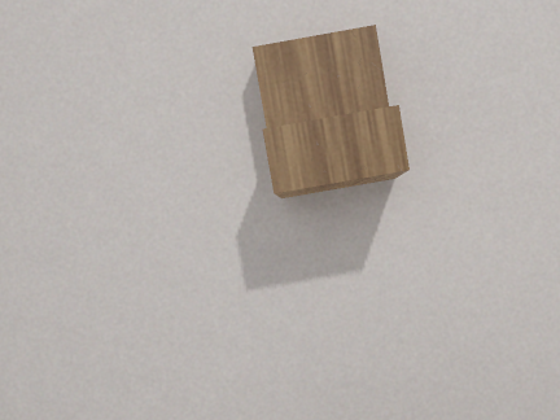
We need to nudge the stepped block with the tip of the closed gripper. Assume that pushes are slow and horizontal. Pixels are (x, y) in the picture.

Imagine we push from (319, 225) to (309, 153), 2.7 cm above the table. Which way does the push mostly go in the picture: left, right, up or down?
up

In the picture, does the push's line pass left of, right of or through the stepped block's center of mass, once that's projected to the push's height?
Left of it

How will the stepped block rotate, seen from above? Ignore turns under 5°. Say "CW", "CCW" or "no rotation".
CW
